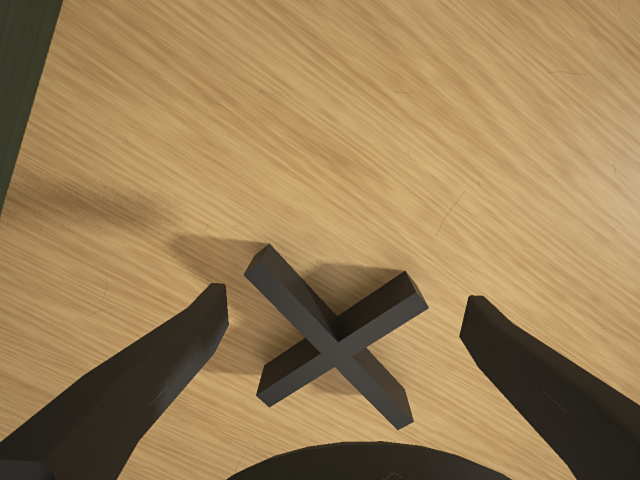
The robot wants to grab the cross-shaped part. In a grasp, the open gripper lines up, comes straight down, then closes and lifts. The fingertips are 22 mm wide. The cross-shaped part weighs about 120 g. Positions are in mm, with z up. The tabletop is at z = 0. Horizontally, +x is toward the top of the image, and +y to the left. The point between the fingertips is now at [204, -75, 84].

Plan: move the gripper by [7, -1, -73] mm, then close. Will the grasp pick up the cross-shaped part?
No.

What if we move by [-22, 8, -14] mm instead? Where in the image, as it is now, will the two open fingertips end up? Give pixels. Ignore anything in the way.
[225, 328] and [429, 338]

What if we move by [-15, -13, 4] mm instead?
[257, 340] and [491, 352]
